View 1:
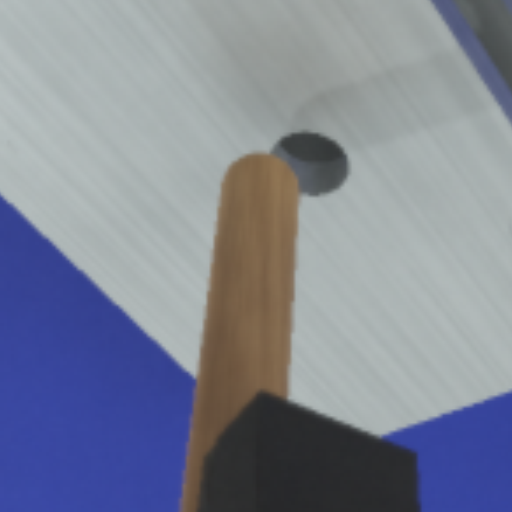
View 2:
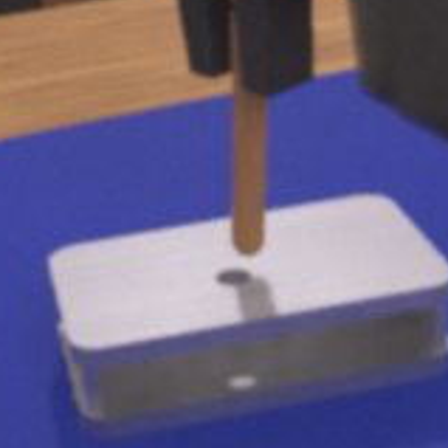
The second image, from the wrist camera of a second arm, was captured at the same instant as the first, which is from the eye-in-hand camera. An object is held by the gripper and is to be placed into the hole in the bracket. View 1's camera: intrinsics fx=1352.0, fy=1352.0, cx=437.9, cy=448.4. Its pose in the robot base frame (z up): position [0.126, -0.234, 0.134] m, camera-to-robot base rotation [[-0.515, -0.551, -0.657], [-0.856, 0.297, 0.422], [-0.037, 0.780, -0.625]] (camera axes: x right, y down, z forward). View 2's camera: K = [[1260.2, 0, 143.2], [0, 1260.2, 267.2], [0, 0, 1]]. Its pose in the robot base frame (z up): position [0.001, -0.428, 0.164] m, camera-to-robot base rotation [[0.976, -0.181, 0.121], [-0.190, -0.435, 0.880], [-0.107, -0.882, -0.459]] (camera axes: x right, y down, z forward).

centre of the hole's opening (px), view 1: (309, 164)
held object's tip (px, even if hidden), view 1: (262, 170)
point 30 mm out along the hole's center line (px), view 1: (276, 381)
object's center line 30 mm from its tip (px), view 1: (244, 371)
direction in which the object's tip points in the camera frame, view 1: [-0.04, -0.71, 0.70]
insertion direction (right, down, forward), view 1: [0.04, -0.78, 0.62]
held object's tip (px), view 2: (247, 253)
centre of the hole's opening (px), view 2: (233, 277)
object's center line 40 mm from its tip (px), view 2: (250, 99)
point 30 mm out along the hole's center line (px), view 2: (223, 159)
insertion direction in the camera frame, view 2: [0.11, 0.88, 0.46]
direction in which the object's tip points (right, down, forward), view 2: [0.03, 0.83, 0.56]
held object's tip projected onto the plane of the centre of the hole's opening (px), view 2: (249, 269)
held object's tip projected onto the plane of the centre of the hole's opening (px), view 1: (267, 143)
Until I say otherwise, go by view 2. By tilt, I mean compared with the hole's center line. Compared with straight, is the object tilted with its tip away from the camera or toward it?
It's tilted with its tip away from the camera.
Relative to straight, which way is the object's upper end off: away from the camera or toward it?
Its upper end is off toward the camera.
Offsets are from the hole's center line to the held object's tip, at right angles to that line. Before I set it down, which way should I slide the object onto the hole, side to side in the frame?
Left
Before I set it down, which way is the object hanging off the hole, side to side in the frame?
Right
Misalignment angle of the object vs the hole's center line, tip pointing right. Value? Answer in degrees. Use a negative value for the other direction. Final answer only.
-4
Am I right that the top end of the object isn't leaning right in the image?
No
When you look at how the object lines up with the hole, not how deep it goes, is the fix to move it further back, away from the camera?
No
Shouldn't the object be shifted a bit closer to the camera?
Yes
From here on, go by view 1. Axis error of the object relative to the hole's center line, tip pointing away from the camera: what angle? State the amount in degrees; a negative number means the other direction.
+7
